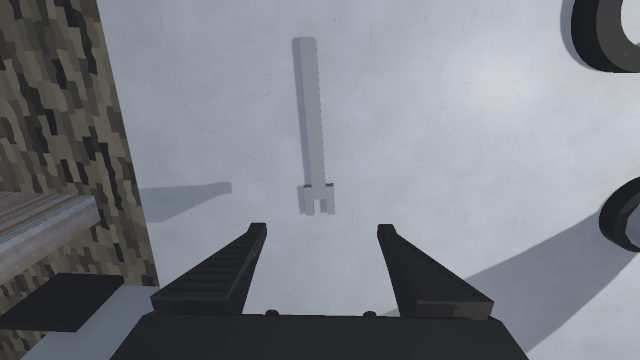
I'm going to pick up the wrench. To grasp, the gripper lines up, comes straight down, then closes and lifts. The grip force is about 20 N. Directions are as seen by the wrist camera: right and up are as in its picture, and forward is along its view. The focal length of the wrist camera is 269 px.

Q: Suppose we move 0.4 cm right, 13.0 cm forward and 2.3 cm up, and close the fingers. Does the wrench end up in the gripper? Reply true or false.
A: true

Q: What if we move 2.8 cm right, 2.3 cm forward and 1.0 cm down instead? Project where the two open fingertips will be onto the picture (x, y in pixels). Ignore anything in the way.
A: (314, 236) and (410, 238)

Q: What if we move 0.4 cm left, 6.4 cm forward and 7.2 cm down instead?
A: (276, 300) and (355, 301)

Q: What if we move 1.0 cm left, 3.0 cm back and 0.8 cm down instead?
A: (234, 255) and (369, 257)

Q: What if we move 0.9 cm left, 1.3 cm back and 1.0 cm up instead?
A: (246, 216) and (365, 217)

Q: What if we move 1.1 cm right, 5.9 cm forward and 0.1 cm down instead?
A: (294, 217) and (375, 218)

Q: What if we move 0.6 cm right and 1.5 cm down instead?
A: (276, 253) and (386, 254)

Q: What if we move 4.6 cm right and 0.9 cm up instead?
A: (342, 214) and (452, 216)

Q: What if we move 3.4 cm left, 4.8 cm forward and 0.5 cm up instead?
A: (235, 211) and (320, 212)
